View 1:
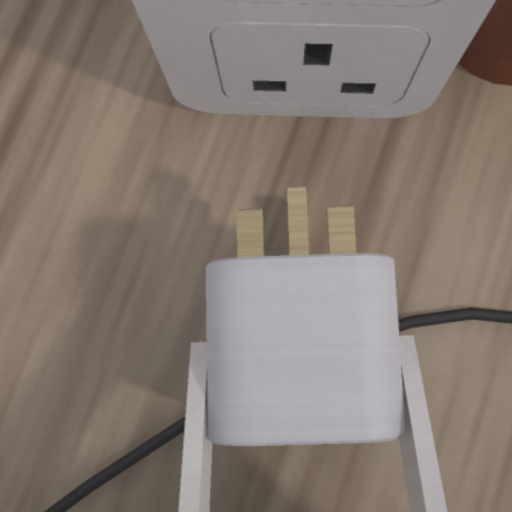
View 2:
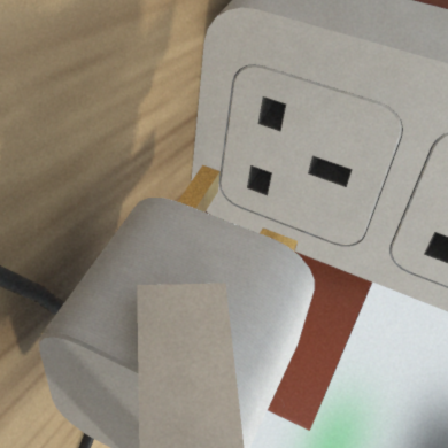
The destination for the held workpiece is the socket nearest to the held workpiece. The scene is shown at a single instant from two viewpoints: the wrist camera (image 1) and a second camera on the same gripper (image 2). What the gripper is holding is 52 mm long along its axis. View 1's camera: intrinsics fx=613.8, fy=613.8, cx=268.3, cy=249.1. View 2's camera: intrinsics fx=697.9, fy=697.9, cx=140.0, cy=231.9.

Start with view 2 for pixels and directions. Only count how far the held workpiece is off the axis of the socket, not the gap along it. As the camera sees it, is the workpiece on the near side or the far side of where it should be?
the near side
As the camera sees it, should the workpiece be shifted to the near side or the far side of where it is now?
the far side
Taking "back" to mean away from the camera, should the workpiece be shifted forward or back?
back
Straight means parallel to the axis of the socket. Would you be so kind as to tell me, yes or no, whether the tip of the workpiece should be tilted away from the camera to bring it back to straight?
Yes
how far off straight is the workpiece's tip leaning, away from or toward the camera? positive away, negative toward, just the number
-3.7°
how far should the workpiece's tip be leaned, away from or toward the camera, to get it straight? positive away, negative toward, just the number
+3.7°
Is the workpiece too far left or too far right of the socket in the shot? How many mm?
Left, 3 mm
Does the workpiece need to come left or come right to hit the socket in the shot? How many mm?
Right, 3 mm
